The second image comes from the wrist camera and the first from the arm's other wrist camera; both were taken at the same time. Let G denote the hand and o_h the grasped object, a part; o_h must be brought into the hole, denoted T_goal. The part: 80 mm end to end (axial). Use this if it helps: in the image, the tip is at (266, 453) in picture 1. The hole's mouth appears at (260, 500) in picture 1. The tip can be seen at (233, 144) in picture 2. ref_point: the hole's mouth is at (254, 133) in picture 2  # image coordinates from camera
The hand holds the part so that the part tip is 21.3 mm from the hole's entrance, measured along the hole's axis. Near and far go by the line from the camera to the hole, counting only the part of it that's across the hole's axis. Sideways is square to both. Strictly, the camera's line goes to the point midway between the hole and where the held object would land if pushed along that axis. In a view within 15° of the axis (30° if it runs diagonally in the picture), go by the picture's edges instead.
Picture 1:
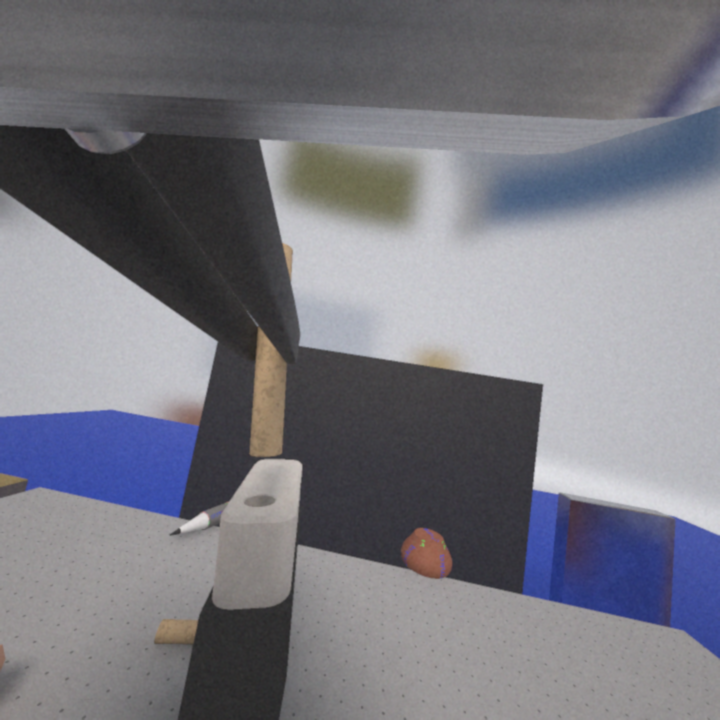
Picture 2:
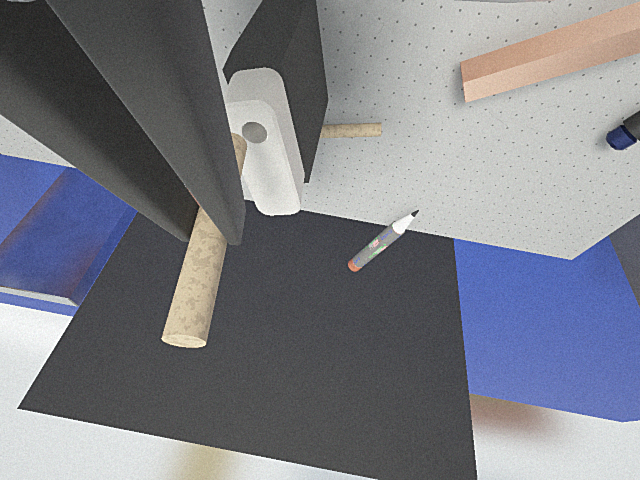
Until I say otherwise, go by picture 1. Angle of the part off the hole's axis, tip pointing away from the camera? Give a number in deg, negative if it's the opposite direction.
-2
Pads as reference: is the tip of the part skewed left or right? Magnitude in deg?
Right, 2°
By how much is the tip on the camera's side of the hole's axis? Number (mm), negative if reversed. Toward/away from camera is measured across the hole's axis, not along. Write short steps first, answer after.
Picture 1: tip at (266, 453), hole at (260, 500)
Picture 2: tip at (233, 144), hole at (254, 133)
Let g be the gap along the axis, d the offset away from picture 1's camera, and s the offset to the right in picture 1
s ≈ 0.5 mm
In picture 1 it looks 15.8 mm out along the axis: 0.93 g + 0.37 d = 15.8
In picture 2 it looks -7.0 mm across the axis (right is positive): 0.61 d - 0.8 s = -7.0
Solving: g = 21.3 mm, d = -10.8 mm
Final answer: 10.8
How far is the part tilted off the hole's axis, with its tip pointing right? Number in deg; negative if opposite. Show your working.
Tip at (266, 453)
30 mm back along its center line: (270, 373)
If it were straight, that would be at (273, 373)
The difference has a component of 2.8 px left
At about 2.71 px/mm, that's 2.8 / 2.71 = 1.0 mm
Its rear end leans asin(1.0 / 30) = 2° that way, so its tip points right
Final answer: 2
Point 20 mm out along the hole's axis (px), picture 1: (265, 449)
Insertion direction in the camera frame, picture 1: [-0.07, 0.99, -0.08]
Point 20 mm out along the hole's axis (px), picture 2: (246, 162)
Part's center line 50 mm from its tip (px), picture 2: (207, 246)
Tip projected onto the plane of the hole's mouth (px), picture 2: (243, 113)
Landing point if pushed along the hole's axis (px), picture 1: (260, 512)
